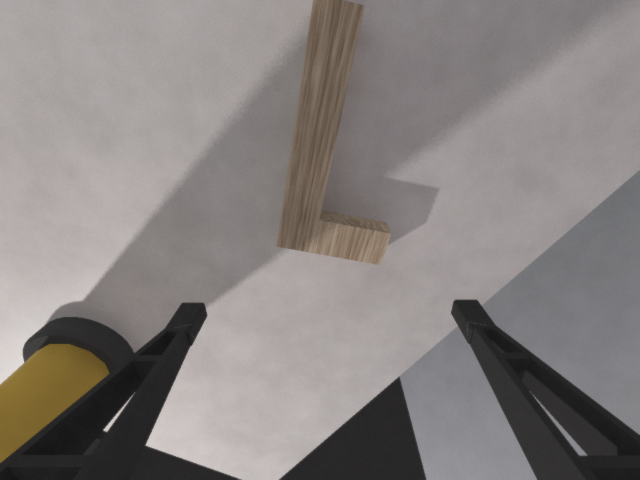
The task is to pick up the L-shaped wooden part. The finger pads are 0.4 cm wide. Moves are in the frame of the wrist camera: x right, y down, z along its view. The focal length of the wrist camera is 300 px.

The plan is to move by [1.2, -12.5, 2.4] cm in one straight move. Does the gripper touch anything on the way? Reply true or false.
false

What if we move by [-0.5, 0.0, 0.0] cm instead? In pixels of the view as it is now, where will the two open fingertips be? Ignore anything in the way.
[193, 309] and [438, 306]

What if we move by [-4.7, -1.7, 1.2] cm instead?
[106, 261] and [325, 258]

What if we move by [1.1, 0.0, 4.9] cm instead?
[260, 288] and [432, 286]

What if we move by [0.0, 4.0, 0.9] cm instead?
[214, 401] and [441, 400]

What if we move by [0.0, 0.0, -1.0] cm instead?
[195, 316] and [465, 313]

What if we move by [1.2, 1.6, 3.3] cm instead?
[255, 326] and [445, 324]

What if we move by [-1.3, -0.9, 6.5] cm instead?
[225, 269] and [380, 267]

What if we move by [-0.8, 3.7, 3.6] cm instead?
[217, 366] and [403, 365]
